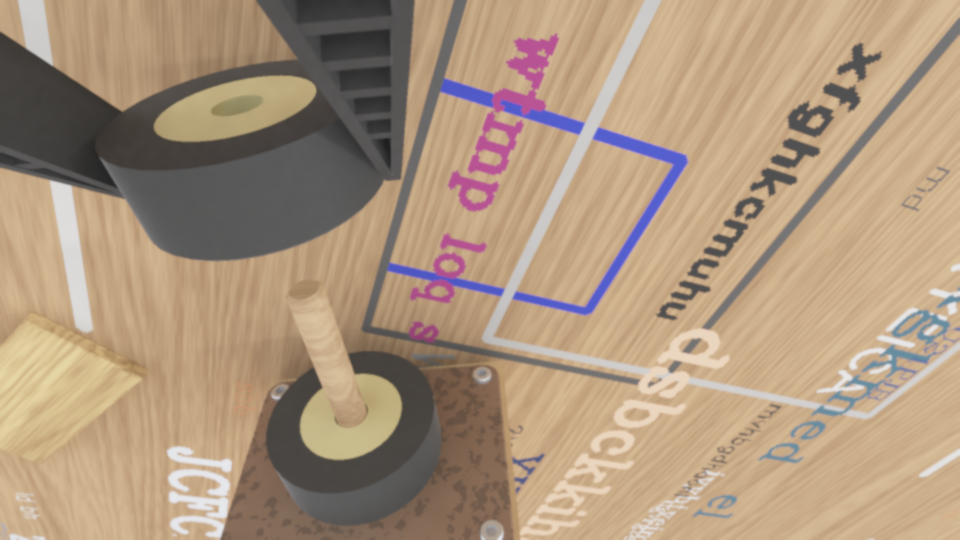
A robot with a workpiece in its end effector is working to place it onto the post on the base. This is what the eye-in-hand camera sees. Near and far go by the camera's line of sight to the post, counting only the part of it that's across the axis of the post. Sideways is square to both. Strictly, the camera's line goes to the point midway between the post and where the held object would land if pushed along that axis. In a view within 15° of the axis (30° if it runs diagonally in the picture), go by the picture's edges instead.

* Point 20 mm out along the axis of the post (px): [274, 212]
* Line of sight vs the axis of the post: 53°
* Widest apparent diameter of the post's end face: 31 px
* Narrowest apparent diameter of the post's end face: 18 px
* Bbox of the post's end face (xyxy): [288, 279, 318, 299]
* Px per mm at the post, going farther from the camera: 2.8
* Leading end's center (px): [271, 190]
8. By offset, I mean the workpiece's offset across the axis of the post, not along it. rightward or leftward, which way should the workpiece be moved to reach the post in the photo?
leftward
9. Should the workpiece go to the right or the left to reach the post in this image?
The left
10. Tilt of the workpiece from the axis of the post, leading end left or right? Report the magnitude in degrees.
Right, 1°
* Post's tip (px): [304, 289]
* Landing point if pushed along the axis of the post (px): [305, 281]
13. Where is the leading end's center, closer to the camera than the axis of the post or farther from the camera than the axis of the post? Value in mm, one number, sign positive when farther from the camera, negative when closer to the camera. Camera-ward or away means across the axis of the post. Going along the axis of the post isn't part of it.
2.5
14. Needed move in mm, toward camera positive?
2.5 mm
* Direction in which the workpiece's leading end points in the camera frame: [0.10, 0.77, 0.63]
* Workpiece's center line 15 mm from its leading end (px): [242, 117]
